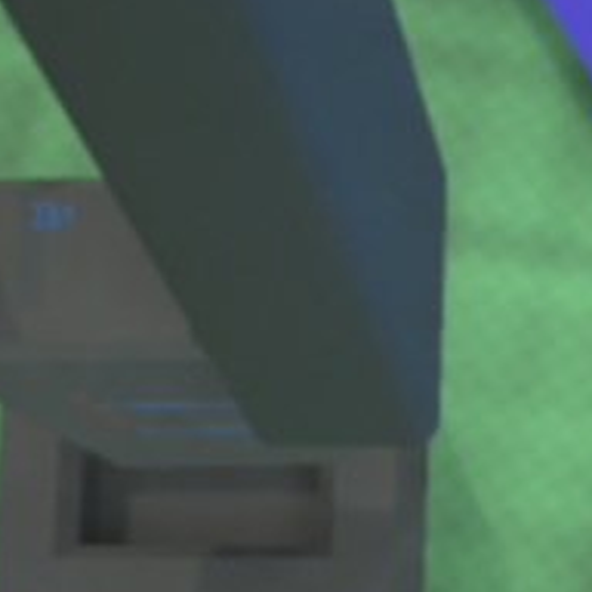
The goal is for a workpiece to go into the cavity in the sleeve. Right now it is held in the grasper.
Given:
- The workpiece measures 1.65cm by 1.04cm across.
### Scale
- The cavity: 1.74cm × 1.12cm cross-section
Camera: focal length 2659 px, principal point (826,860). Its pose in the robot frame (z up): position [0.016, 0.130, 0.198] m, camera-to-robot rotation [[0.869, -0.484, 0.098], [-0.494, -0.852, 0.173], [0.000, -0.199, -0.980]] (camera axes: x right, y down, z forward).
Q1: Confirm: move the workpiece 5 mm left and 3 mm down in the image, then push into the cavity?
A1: No. Swing the workpiece's upper end 3° right and 10° up in the image, pivoting on its tip. Then make that move, and guide it straight in.
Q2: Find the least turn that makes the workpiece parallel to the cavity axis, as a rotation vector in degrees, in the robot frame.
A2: [-8, 8, 0]
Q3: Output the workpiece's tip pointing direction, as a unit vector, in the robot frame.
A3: [0.14, 0.13, -0.98]
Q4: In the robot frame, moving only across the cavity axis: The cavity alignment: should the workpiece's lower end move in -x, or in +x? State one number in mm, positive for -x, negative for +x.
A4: 6
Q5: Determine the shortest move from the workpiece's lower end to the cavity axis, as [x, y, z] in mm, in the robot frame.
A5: [-5.5, 0.2, 0.0]
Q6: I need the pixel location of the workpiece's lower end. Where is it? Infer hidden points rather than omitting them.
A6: (242,393)
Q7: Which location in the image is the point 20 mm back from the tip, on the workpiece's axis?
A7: (154,332)
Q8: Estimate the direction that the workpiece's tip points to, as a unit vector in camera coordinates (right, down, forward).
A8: [0.06, 0.02, 1.00]
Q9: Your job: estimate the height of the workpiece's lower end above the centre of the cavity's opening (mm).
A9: 8
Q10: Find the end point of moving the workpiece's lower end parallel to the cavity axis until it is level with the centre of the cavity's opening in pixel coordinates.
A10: (265,432)
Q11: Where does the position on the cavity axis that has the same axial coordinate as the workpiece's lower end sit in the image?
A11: (171,428)
